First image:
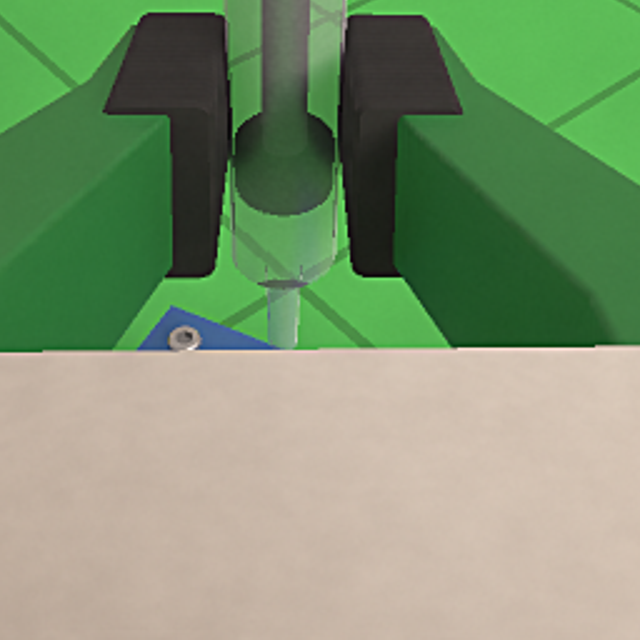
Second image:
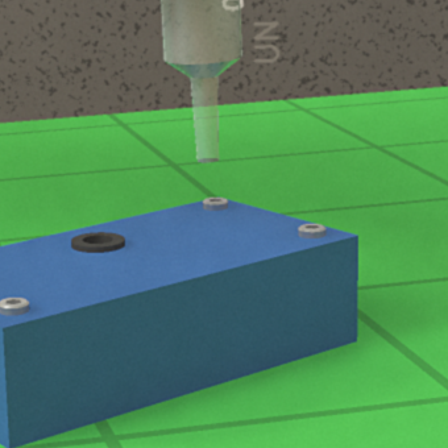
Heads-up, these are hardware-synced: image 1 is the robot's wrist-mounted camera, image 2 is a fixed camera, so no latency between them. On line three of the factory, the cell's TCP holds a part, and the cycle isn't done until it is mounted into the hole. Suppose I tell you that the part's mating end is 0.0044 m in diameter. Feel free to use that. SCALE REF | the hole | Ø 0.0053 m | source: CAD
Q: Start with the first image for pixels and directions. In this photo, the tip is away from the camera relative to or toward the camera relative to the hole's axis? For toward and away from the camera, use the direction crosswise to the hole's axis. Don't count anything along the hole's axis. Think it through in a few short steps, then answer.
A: The first image: tip at (283, 341), hole at (315, 537)
The second image: tip at (208, 160), hole at (97, 239)
Let g be the gap along the axis, d the offset away from the first image's camera, and s the offset to the right in the first image
s ≈ -4.5 mm
In the first image it looks 23.4 mm out along the axis: 0.55 g + 0.84 d + 0.02 s = 23.4
In the second image it looks 12.4 mm out along the axis: 0.96 g - 0.13 d - 0.24 s = 12.4
Solving: g = 14.3 mm, d = 18.6 mm
Answer: away
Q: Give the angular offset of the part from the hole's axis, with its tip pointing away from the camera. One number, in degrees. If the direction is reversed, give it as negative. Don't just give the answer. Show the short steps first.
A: If it were straight, the part would be seen about 41° from end-on
It's seen about 39° from end-on
Its back end leans 41 - 39 = 2° toward the camera, so its tip points away from the camera
Answer: 2
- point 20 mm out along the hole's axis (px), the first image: (318, 434)
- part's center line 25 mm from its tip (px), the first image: (284, 201)
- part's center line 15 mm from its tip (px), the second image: (203, 69)
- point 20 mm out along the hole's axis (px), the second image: (93, 124)
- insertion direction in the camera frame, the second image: [0.05, 0.96, 0.27]
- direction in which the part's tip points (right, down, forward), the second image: [0.08, 0.96, 0.25]
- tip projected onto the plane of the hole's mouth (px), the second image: (209, 243)
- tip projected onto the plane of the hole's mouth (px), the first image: (282, 412)
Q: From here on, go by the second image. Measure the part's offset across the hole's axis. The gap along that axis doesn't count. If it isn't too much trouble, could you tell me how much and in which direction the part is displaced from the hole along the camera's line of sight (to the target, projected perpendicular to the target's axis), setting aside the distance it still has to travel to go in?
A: 4.2 mm toward the camera
